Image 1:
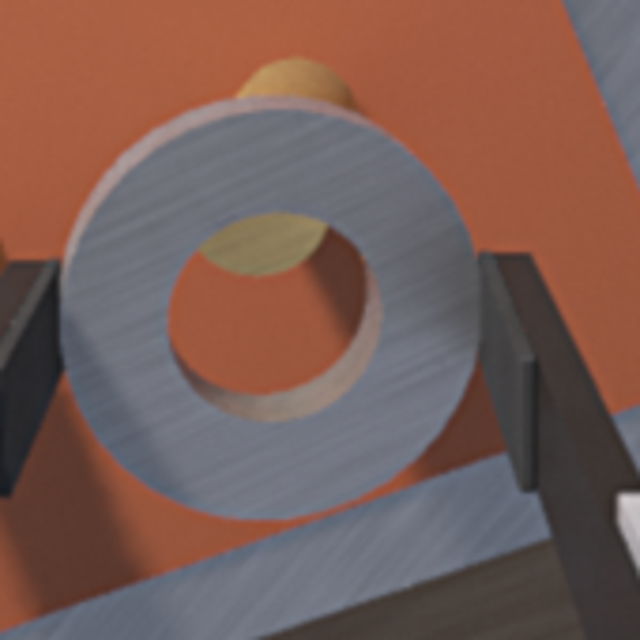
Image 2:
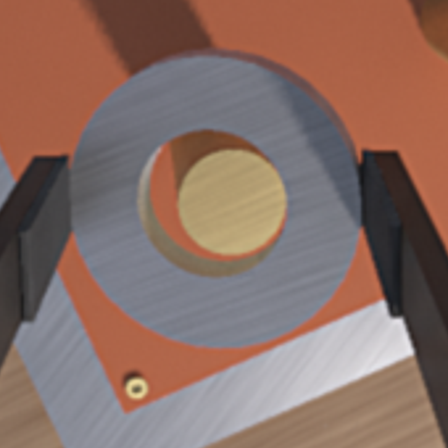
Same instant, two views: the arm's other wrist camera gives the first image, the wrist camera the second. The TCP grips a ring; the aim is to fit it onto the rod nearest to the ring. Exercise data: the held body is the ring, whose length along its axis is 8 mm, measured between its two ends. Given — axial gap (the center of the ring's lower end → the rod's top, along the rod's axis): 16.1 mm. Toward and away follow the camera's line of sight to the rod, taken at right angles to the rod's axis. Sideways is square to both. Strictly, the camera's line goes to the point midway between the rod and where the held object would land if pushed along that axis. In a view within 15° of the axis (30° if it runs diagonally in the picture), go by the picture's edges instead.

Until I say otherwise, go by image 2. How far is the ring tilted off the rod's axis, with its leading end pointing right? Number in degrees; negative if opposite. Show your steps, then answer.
Leading end at [220, 189]
10 mm back along its center line: [209, 207]
If it were straight, that would be at [225, 208]
The difference has a component of 15.1 px left
At about 6.19 px/mm, that's 15.1 / 6.19 = 2.4 mm
Its back end leans asin(2.4 / 10) = 14° that way, so its leading end points right
So: +14

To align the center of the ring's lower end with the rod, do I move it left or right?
right

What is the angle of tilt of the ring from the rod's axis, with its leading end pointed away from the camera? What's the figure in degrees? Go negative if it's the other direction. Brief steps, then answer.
Leading end at [220, 189]
10 mm back along its center line: [209, 207]
If it were straight, that would be at [225, 208]
The difference has a component of 5.4 px towards the camera
At about 5.97 px/mm, that's 5.4 / 5.97 = 0.9 mm
Its back end leans asin(0.9 / 10) = 5° that way, so its leading end points away from the camera
So: +5

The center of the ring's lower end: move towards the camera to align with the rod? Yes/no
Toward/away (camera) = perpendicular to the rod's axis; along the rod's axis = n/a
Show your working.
Image 2: leading end at [220, 189], rod at [232, 202]
Image 1: leading end at [265, 295], rod at [253, 200]
Let g be the gap along the axis, d the offset away from image 2's camera, and s the offset to the right in image 2
s ≈ -1.4 mm
In image 2 it looks -2.6 mm out along the axis: 0.32 g + 0.95 d + 0.01 s = -2.6
In image 1 it looks 9.2 mm out along the axis: 0.27 g - 0.7 d + 0.66 s = 9.2
Solving: g = 16.2 mm, d = -8.2 mm
So: no
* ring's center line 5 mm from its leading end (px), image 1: [271, 309]
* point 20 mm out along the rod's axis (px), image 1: [230, 241]
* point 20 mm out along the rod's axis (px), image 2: [243, 240]
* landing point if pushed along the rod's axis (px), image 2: [213, 163]
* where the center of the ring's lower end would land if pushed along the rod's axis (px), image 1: [280, 258]

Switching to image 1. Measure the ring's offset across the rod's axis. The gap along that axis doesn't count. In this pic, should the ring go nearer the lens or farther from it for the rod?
Nearer

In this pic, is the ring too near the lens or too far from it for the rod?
Too far
